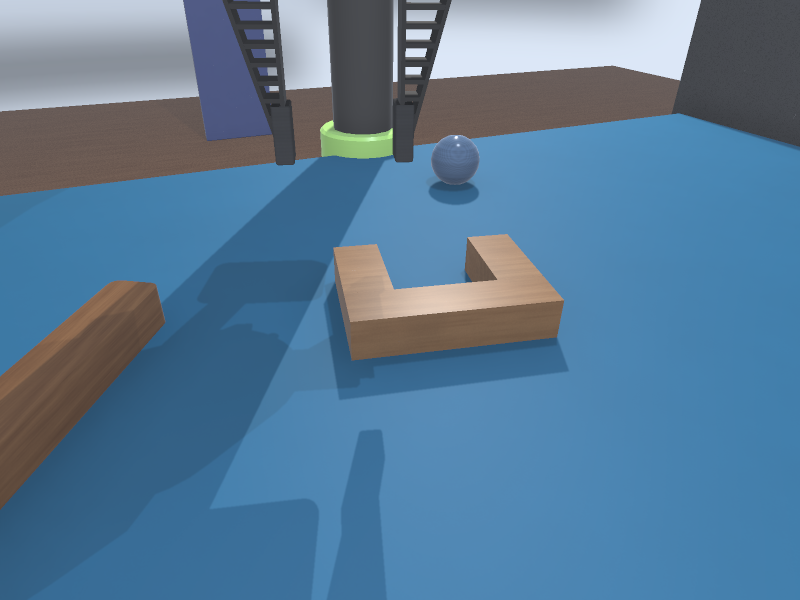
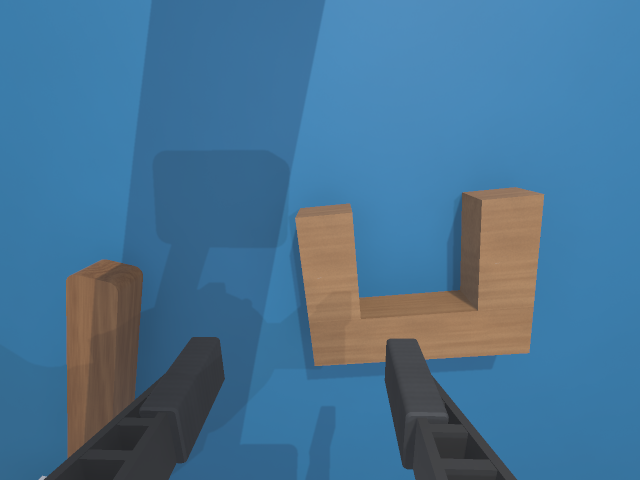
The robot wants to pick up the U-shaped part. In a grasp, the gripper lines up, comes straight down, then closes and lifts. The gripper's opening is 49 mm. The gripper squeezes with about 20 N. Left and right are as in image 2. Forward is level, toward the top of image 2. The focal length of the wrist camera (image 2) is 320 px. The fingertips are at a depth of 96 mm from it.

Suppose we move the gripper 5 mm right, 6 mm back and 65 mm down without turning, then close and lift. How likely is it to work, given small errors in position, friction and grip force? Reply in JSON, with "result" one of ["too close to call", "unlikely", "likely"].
{"result": "too close to call"}

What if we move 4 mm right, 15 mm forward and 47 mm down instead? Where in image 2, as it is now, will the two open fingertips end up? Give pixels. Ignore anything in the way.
(265, 259) and (380, 258)

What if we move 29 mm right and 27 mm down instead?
(320, 315) and (451, 315)
